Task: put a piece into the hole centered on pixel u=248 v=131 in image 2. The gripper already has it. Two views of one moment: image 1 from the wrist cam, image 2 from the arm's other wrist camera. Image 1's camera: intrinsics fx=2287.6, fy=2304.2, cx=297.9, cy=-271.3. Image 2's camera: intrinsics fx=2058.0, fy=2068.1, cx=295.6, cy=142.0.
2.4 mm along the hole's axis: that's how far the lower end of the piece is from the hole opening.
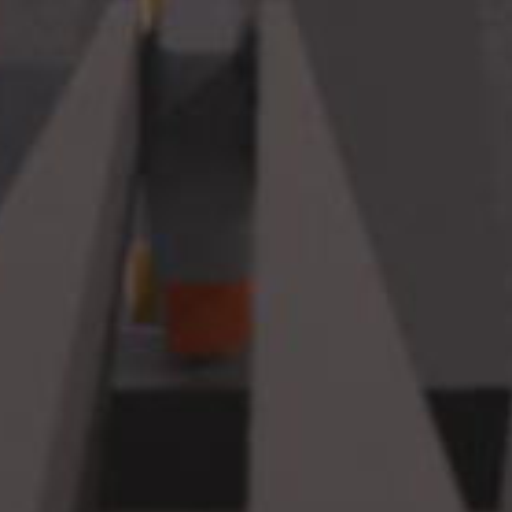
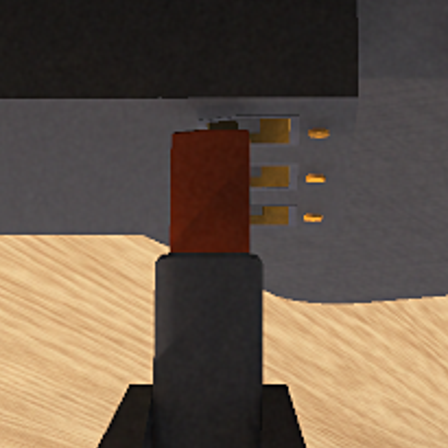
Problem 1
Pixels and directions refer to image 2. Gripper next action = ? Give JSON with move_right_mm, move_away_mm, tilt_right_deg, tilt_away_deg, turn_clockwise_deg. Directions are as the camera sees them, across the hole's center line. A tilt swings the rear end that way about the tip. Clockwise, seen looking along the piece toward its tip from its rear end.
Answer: {"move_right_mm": 3.6, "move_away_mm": 5.3, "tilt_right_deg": 0, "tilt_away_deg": 0, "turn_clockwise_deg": 0}
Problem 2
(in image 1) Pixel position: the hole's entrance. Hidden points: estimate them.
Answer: [172, 286]
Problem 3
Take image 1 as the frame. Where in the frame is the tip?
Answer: [208, 318]
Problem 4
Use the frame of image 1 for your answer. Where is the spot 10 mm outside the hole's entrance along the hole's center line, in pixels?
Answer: [169, 216]
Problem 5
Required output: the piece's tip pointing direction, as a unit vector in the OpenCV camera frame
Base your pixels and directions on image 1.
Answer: [-0.01, 0.78, 0.63]
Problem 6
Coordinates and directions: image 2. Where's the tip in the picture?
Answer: [211, 140]
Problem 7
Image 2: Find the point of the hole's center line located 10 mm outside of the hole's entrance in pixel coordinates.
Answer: [248, 231]
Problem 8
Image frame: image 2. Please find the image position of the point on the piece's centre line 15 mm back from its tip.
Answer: [209, 296]
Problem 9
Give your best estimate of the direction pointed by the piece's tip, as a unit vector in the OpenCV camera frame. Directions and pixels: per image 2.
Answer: [0.00, -0.96, 0.27]
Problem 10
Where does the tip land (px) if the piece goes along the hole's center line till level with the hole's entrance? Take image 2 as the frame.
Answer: [211, 115]
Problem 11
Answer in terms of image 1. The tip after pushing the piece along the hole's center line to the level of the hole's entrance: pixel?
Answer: [208, 335]
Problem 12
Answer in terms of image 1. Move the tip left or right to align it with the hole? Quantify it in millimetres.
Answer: 3.1 mm left
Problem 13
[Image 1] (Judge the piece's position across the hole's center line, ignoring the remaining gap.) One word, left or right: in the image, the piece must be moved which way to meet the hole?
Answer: left
